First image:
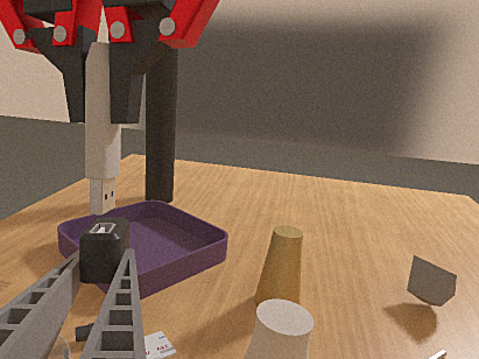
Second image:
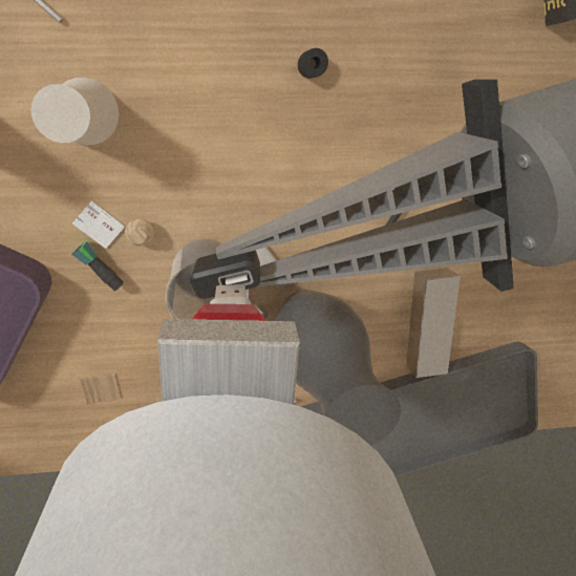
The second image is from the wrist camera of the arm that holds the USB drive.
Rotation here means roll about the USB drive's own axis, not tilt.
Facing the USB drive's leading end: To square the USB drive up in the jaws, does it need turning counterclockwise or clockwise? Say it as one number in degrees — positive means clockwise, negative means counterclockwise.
-6

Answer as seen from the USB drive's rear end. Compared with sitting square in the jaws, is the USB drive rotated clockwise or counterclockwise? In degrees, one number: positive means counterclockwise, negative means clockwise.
6
